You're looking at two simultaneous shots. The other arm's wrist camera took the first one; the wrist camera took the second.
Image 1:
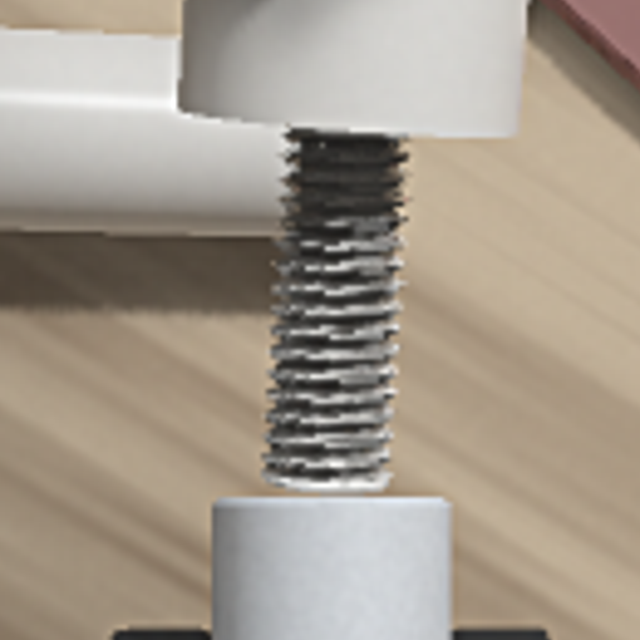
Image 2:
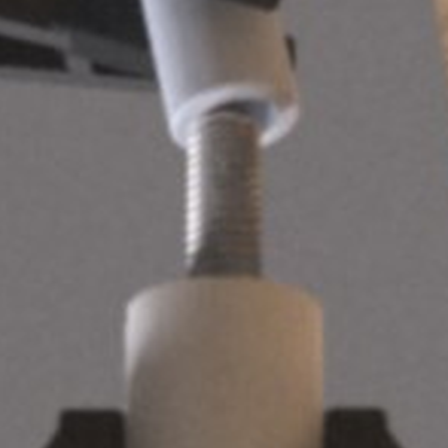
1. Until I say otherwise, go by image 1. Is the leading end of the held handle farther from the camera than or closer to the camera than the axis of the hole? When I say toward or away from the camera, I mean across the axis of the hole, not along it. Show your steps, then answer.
Image 1: tip at (325, 482), hole at (331, 498)
Image 2: tip at (225, 129), hole at (236, 121)
Let g be the gap along the axis, d the offset away from image 1's camera, and s the offset to the right in image 1
s ≈ -0.4 mm
In image 1 it looks 0.9 mm out along the axis: 1.0 g - 0.01 d = 0.9
In image 2 it looks -1.4 mm across the axis (right is positive): 1.0 d - 0.09 s = -1.4
Solving: g = 0.9 mm, d = -1.4 mm
So: Closer
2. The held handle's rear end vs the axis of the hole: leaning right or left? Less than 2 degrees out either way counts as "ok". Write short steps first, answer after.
Tip at (325, 482)
20 mm back along its center line: (346, 148)
If it were straight, that would be at (325, 149)
The difference has a component of 21.3 px right
At about 16.88 px/mm, that's 21.3 / 16.88 = 1.3 mm
Its rear end leans asin(1.3 / 20) = 4° that way, so its tip points left
So: Right
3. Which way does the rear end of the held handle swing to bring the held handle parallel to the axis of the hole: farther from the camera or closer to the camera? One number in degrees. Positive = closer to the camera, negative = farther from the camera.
-11
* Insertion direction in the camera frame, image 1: [0.00, 1.00, -0.03]
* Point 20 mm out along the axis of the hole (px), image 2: (274, 282)
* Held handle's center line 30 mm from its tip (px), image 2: (224, 390)
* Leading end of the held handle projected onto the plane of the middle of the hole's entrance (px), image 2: (224, 122)
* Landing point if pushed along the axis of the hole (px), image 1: (325, 497)
